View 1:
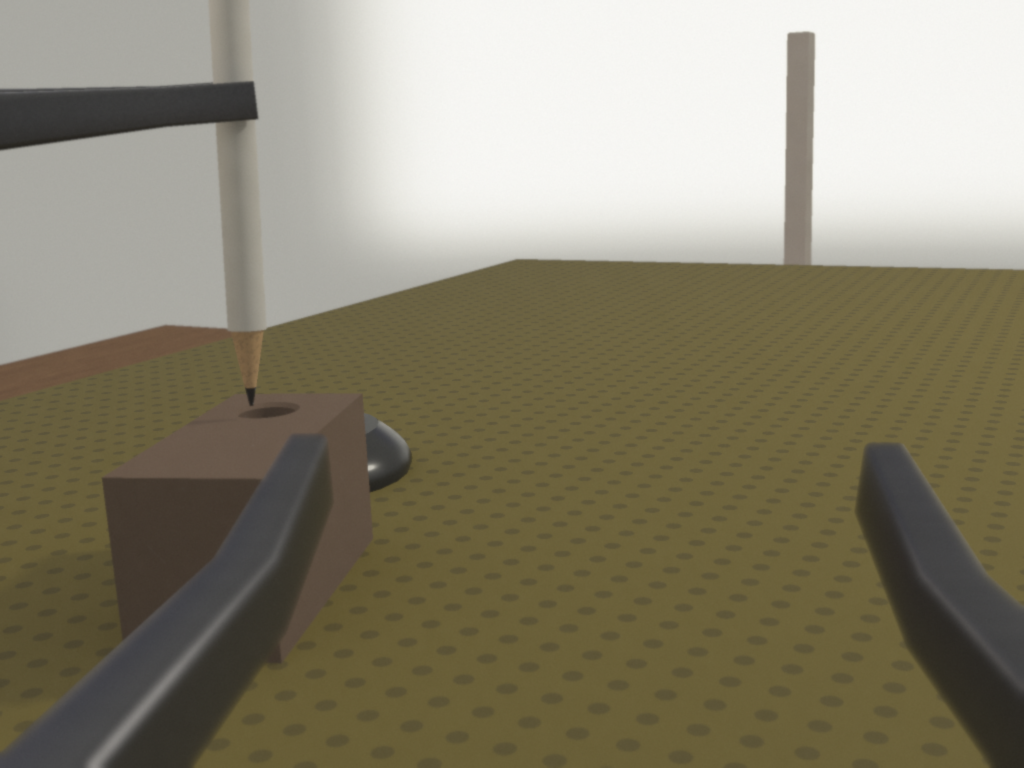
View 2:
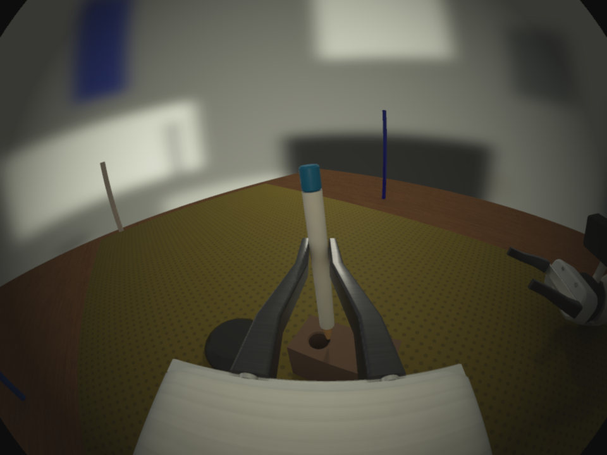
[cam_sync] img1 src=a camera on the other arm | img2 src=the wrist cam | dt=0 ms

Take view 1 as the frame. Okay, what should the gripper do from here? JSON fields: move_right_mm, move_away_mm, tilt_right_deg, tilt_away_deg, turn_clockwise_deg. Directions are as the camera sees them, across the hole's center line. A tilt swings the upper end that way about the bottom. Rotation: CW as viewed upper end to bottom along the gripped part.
{"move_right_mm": 4.0, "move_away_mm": 8.1, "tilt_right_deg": -2, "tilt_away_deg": -4, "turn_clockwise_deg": 0}
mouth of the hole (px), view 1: x=266, y=409
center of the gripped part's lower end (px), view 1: x=251, y=405
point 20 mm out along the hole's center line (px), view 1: x=260, y=340
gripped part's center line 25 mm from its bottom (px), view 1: x=246, y=315
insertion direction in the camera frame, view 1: [0.04, 0.97, 0.23]
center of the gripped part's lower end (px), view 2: x=328, y=342
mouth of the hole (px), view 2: x=318, y=340
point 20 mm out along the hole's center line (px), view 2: x=318, y=324
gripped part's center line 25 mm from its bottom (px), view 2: x=326, y=320
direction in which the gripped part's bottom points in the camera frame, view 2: [0.13, 0.92, 0.38]
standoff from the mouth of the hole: 3.5 mm
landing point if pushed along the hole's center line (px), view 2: x=328, y=344
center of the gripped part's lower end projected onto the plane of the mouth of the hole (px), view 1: x=252, y=418
